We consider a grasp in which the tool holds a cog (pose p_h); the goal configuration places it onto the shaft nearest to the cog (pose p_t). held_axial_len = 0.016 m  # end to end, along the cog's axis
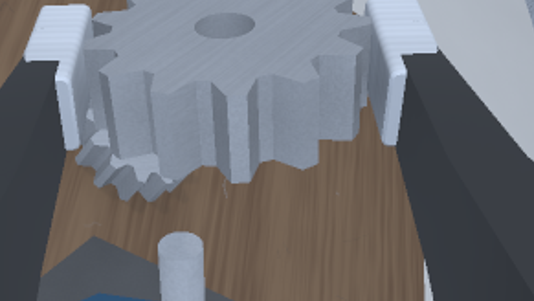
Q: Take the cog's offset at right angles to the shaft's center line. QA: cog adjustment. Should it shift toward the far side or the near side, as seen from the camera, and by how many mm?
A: Far side, 2.8 mm
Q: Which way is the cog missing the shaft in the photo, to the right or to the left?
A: It's missing it to the right.
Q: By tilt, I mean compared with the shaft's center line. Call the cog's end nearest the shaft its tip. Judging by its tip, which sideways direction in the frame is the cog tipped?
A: Right
